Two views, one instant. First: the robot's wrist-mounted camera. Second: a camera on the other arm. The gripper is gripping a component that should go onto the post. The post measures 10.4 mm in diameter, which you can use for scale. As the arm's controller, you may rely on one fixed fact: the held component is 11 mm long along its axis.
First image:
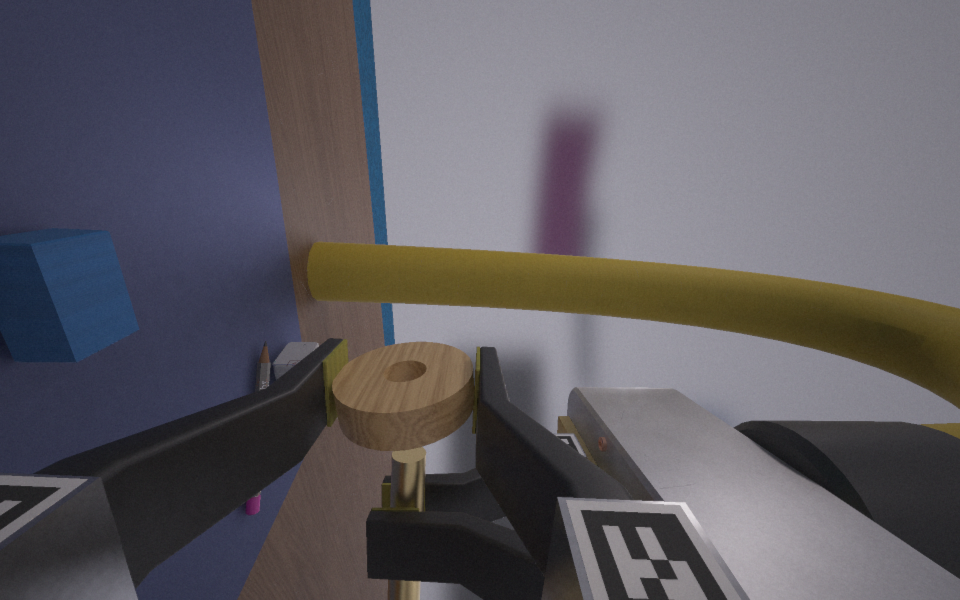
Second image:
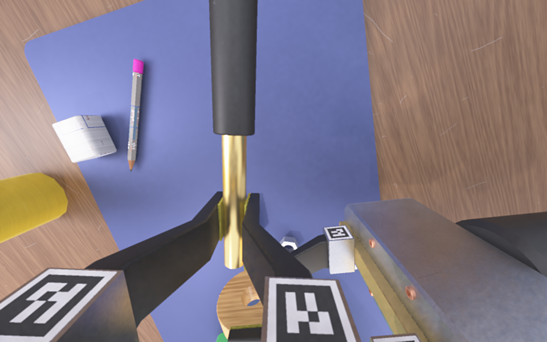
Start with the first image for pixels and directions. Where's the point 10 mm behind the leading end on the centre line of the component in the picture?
(405, 372)
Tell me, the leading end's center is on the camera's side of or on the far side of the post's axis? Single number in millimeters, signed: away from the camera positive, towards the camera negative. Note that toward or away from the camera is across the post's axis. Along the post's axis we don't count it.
-8.9
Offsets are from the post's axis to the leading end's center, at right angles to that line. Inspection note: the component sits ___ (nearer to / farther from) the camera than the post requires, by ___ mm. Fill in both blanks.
Nearer to, 8.9 mm
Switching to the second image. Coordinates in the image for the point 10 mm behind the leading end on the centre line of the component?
(255, 308)
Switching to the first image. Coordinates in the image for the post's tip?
(409, 453)
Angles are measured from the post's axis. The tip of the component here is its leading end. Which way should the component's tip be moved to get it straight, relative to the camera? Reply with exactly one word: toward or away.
toward
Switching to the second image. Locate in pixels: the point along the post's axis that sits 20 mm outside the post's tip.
(235, 293)
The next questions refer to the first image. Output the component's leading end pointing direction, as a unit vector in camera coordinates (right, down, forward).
[0.03, 0.95, 0.32]
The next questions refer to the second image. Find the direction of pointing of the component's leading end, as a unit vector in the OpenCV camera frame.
[-0.15, -0.93, -0.35]
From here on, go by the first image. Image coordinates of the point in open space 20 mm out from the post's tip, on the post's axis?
(411, 390)
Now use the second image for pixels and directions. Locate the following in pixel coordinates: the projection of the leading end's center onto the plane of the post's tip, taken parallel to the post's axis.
(252, 263)
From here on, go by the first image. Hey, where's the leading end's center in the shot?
(409, 404)
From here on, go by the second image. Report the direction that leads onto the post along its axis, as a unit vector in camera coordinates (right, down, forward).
[0.05, -0.96, -0.26]
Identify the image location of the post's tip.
(234, 261)
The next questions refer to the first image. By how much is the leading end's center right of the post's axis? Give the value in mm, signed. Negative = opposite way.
-0.5
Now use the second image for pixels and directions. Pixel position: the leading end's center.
(251, 295)
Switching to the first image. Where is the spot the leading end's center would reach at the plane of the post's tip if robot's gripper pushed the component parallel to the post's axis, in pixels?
(406, 470)
